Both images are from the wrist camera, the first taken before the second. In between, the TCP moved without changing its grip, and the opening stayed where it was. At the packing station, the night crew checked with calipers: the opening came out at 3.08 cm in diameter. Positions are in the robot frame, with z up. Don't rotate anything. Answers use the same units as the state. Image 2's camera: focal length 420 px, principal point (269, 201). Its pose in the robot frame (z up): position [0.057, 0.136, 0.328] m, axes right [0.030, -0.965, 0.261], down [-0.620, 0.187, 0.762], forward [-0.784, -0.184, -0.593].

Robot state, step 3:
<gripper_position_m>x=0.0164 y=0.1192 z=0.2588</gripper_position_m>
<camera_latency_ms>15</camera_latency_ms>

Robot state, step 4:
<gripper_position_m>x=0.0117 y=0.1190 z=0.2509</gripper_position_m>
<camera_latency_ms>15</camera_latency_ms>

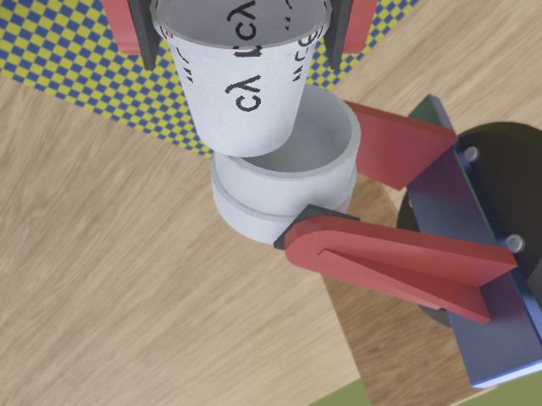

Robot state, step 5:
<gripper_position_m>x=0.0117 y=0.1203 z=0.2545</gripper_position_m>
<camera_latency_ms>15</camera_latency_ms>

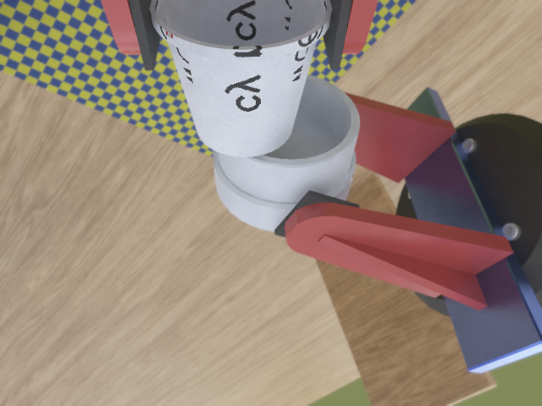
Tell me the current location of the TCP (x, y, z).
x=0.0117 y=0.1203 z=0.2545
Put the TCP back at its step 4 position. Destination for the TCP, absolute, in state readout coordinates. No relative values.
x=0.0117 y=0.1190 z=0.2509
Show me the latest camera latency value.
15 ms
